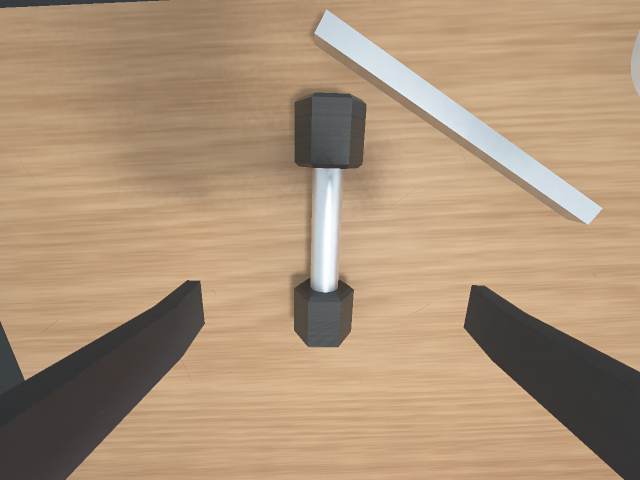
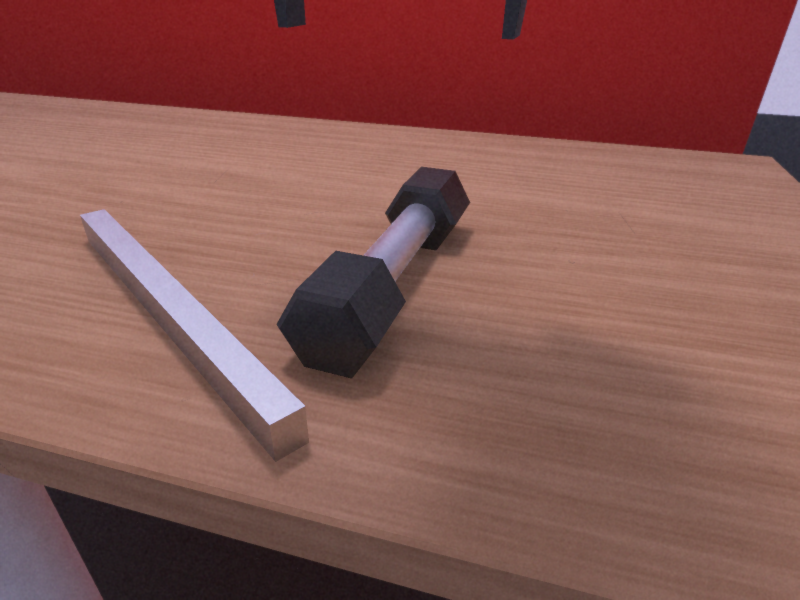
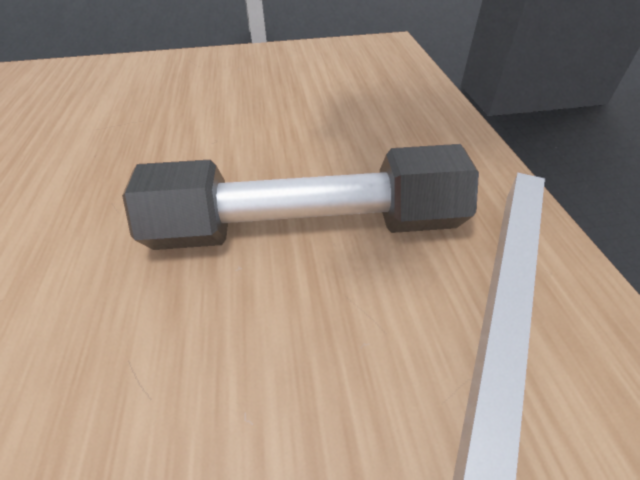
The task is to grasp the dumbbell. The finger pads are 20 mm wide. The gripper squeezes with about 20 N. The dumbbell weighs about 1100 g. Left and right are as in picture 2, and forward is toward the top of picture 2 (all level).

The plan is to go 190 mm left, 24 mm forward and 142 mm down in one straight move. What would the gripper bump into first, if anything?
The solid steel bar
